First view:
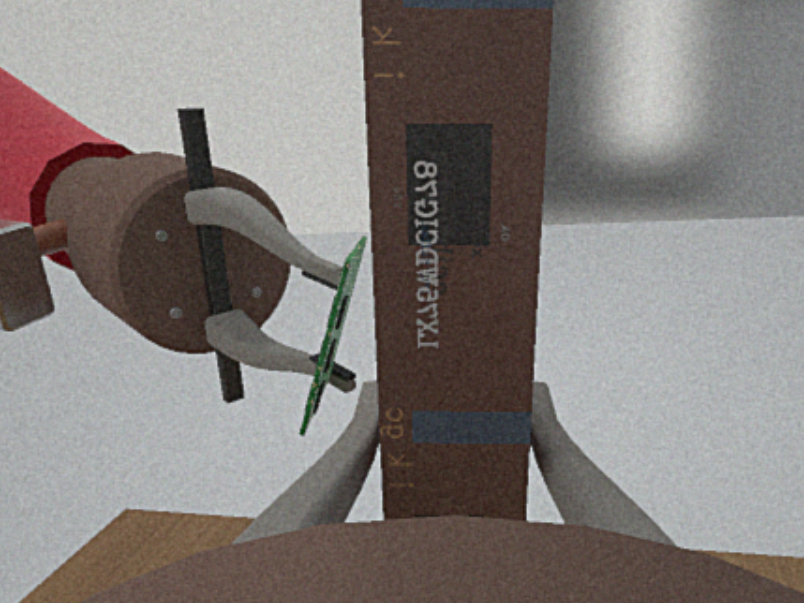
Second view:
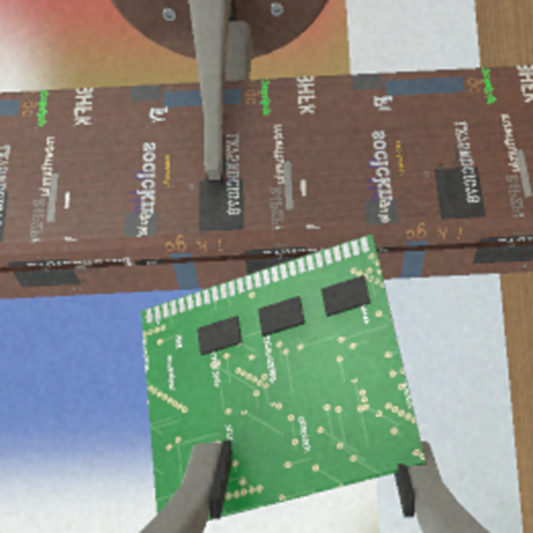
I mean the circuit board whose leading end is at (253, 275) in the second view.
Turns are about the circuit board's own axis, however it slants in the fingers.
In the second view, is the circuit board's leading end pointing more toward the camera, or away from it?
Away
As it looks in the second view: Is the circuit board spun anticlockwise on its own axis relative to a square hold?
Yes
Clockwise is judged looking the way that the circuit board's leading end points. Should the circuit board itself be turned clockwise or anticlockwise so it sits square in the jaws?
Clockwise
